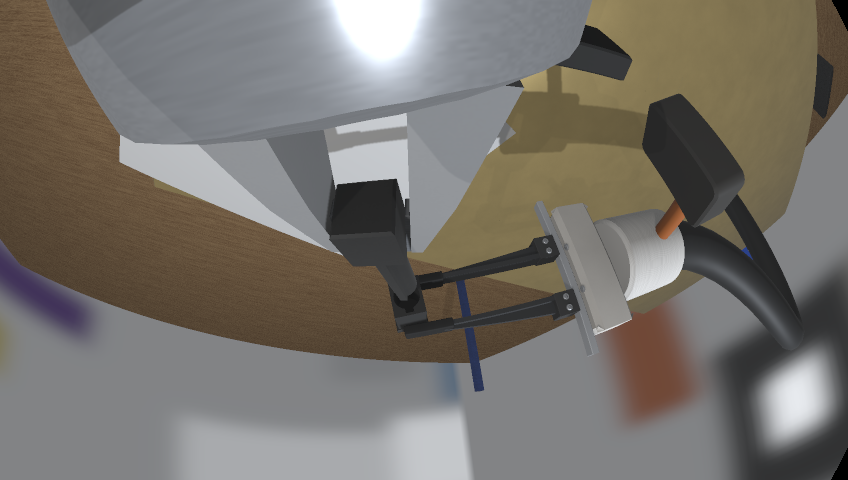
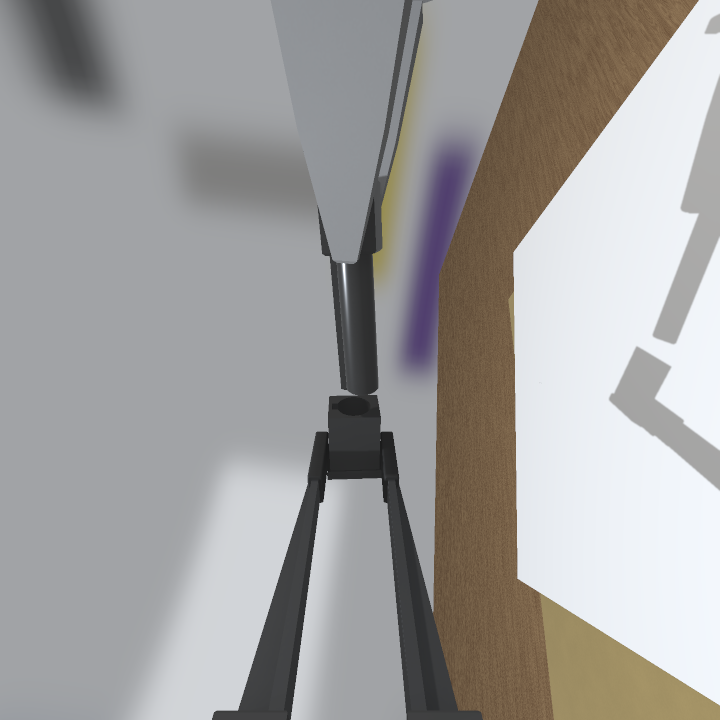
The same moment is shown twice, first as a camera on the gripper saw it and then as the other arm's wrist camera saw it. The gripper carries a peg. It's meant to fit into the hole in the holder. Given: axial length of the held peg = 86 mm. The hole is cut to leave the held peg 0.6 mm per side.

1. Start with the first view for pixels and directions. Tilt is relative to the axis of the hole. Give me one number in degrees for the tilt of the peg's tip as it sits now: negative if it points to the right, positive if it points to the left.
-5°

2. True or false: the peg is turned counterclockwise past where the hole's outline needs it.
False

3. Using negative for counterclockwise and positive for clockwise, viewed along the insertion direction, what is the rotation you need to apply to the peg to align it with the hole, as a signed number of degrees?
-12°

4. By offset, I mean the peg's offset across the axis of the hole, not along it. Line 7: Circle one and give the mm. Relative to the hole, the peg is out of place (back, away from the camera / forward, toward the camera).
Back, away from the camera, 4.2 mm

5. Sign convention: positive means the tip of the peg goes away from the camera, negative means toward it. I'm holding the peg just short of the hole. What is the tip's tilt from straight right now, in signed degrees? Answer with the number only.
3
